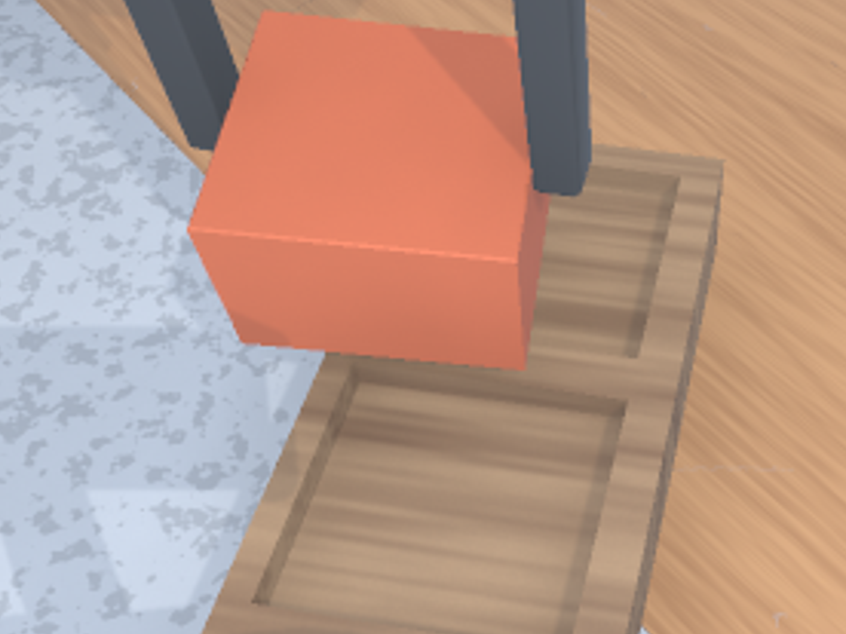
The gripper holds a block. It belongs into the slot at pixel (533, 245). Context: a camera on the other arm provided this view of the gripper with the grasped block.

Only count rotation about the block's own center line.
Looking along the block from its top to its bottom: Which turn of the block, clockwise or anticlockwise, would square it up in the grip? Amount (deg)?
6 degrees clockwise
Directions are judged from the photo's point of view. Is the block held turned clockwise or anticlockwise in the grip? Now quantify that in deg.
6 degrees anticlockwise
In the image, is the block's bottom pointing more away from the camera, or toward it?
away
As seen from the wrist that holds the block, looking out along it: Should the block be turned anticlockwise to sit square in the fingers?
no
